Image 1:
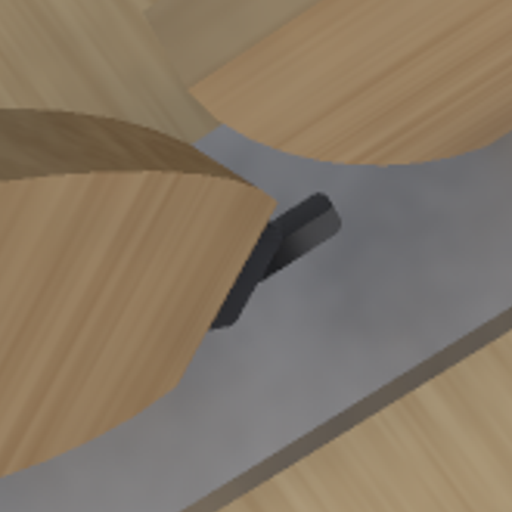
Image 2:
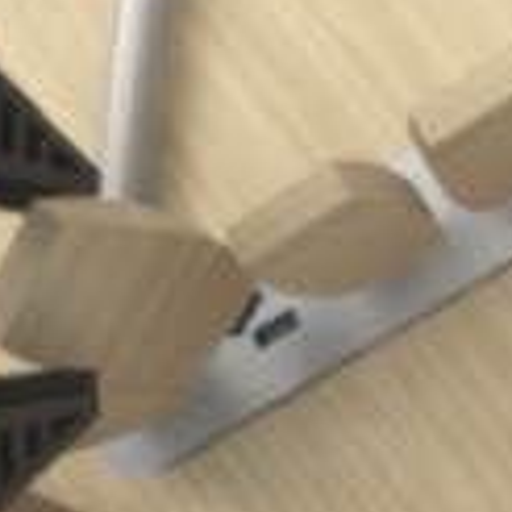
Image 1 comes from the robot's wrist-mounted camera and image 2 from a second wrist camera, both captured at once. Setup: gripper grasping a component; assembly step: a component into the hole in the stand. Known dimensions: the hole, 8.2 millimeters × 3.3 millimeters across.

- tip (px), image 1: (244, 271)
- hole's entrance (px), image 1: (287, 238)
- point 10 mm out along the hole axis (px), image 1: (230, 236)
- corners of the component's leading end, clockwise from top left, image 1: (255, 212), (287, 232), (233, 329), (202, 309)
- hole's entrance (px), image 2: (275, 328)
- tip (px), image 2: (246, 312)
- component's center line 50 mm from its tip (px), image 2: (52, 281)
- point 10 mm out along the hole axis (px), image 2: (251, 328)
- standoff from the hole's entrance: 10 mm
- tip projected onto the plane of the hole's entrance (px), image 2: (270, 314)
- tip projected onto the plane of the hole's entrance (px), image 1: (299, 270)
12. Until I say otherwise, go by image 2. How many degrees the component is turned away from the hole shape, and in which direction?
28° counterclockwise
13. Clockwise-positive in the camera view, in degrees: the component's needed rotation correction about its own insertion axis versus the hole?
28°
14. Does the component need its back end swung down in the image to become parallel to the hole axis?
yes
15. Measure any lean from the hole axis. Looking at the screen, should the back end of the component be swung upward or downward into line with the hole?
downward
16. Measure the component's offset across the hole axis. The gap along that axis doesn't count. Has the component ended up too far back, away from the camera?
Yes
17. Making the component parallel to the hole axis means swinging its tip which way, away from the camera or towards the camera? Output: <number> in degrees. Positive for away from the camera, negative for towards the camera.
0
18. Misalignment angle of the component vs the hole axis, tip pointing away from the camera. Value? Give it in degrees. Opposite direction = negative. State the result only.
0
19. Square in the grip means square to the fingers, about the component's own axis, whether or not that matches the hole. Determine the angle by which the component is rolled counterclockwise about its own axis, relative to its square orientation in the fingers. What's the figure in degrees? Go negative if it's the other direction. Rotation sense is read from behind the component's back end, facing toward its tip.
-32
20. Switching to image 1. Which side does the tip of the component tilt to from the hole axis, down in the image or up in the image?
up
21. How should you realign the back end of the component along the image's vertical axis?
Tilt it up
